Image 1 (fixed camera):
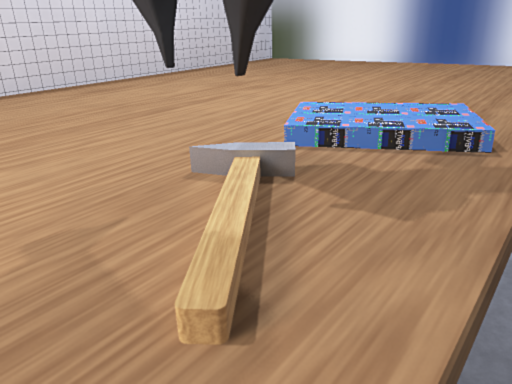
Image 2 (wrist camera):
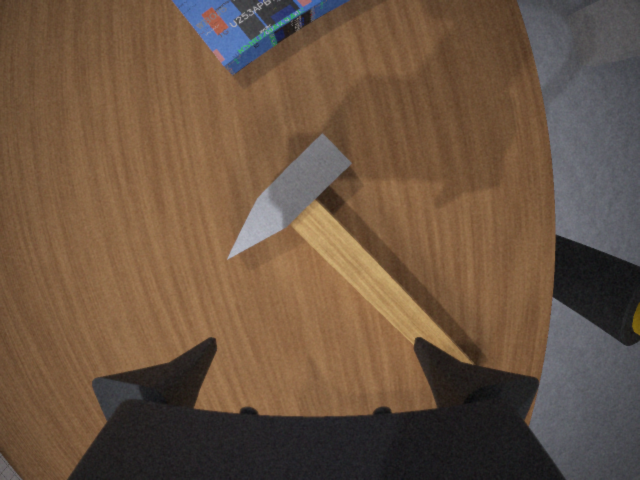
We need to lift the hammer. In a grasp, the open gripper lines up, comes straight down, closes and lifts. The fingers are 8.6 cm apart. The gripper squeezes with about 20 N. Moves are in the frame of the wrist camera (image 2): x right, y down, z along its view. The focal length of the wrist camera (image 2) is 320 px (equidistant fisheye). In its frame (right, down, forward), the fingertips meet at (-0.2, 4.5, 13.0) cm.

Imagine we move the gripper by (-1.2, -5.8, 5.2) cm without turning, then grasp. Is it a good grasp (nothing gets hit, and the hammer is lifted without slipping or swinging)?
No.

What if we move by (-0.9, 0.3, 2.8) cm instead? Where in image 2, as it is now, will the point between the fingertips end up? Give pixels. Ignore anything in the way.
(298, 333)

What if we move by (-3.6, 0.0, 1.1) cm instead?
(239, 336)
